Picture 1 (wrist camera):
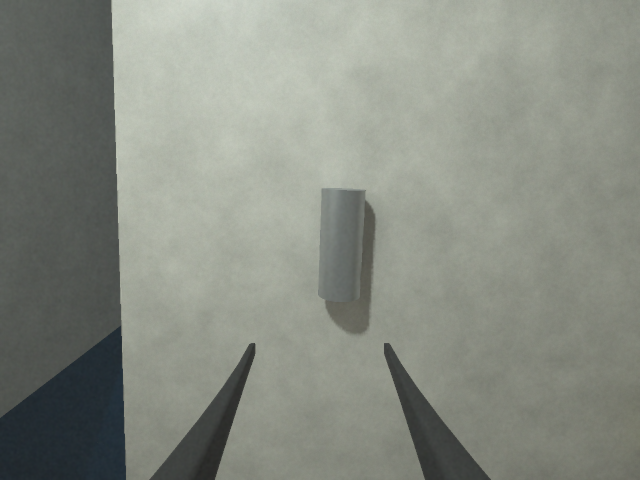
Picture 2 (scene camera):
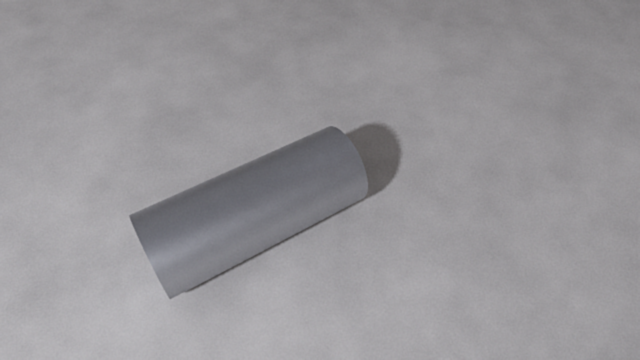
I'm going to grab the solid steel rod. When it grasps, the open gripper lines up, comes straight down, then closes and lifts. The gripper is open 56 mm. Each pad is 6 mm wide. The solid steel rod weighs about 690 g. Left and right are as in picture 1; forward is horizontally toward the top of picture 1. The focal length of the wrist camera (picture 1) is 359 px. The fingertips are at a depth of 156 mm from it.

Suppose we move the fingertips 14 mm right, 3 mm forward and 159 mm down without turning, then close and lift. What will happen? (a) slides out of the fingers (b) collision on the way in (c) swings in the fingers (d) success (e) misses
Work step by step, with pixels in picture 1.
Open fingertips: [303, 257] and [367, 256]
Their height above the table: 6 mm
Way in: clear.
The fingers overlap it by 30 mm from their tips.
Width at the pads: 35 mm
Once gripped, the pads press on it head-on.
Weight: about 690 g
Center of mass: [341, 243], 14 mm horizontally from the middle of where it's gripped
The pads can hold that.
Answer: d

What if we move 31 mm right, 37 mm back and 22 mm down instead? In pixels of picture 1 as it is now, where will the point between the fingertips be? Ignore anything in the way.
[379, 393]

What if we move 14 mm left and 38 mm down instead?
[293, 314]

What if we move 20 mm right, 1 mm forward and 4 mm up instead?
[367, 350]

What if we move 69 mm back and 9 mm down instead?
[319, 469]

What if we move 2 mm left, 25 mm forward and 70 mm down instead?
[316, 256]

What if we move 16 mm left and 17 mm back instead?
[284, 383]

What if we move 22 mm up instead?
[319, 376]

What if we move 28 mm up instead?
[319, 385]
